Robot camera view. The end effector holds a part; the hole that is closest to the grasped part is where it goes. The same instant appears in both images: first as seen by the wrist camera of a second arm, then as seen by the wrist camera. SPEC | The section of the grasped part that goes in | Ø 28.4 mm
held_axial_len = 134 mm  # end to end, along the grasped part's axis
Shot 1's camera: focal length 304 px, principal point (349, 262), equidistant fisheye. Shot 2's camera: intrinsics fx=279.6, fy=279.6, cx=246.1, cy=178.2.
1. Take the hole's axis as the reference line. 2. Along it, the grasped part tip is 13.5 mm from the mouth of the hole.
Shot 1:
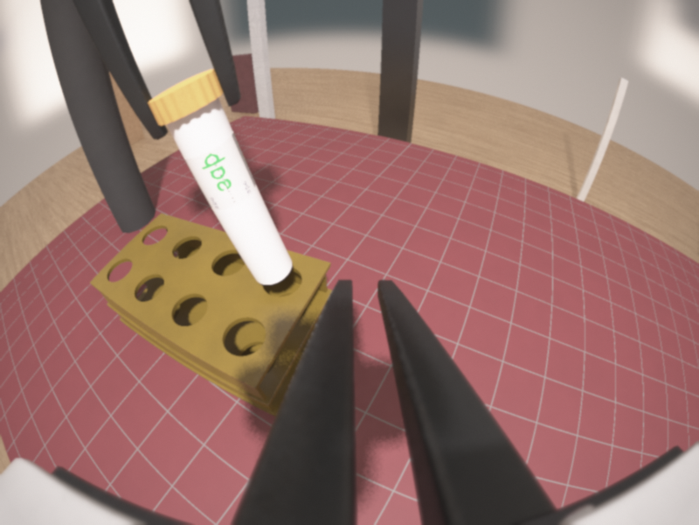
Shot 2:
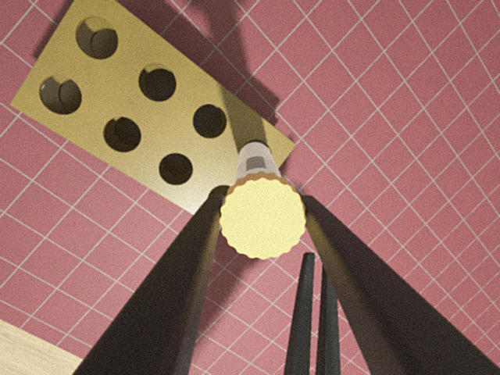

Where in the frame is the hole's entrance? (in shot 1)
(282, 280)
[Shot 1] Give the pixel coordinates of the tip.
(273, 269)
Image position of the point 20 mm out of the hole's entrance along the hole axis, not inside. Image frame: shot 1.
(277, 261)
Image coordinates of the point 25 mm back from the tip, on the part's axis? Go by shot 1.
(259, 244)
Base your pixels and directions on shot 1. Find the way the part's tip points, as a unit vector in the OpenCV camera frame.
[0.19, 0.65, 0.73]
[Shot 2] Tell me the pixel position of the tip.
(254, 158)
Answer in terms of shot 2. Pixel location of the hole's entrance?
(256, 155)
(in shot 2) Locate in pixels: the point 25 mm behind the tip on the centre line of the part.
(255, 164)
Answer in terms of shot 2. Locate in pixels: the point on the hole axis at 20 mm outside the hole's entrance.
(261, 159)
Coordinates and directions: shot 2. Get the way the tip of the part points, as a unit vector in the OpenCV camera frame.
[0.00, -0.26, 0.97]
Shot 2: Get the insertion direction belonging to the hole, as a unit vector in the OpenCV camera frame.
[-0.19, -0.26, 0.95]
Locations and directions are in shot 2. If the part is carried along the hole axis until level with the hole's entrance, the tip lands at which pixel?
(251, 155)
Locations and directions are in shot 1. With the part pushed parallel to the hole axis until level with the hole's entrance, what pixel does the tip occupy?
(276, 281)
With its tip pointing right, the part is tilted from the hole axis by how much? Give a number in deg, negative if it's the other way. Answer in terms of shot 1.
11
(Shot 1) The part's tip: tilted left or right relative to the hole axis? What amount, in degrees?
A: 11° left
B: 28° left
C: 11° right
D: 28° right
C
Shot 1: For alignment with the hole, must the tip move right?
yes
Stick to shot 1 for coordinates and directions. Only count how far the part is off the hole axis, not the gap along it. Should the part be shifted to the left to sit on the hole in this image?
No
